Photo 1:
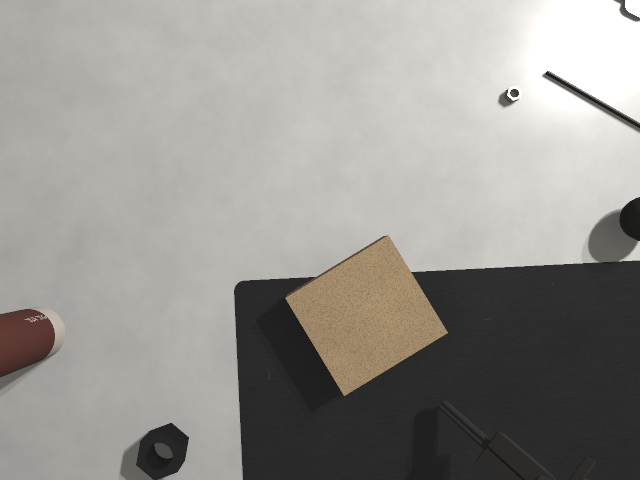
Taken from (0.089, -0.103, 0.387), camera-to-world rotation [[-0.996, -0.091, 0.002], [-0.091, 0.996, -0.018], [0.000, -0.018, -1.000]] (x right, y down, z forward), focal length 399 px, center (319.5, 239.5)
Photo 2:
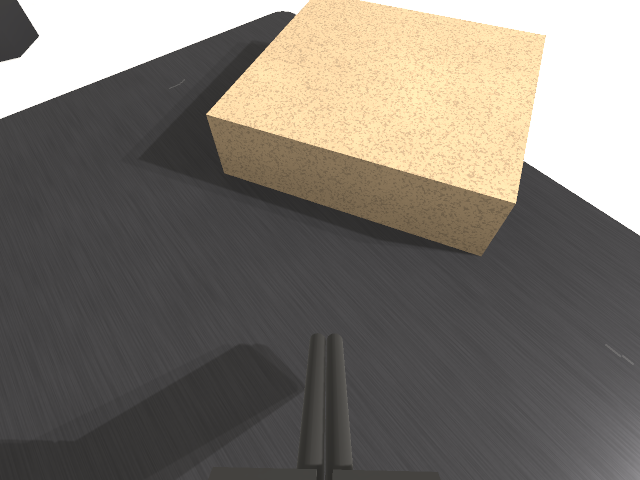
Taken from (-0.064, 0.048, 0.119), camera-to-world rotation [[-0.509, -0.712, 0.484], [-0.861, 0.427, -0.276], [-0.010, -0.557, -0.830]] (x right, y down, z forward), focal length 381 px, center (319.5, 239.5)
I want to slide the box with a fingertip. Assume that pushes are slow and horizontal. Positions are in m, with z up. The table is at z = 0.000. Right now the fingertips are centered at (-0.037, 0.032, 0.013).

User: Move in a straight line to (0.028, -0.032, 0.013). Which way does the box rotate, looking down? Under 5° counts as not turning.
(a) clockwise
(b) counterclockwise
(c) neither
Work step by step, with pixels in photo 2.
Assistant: The push goes from (325, 360) to (377, 139).
In photo 2, it goes mostly up.
The center of mass is at (386, 103). Projected to the push's height, it's at (385, 108).
The push's line passes through the center of mass.
Pushing up, through the center of mass, slides it with almost no turn.
Answer: c
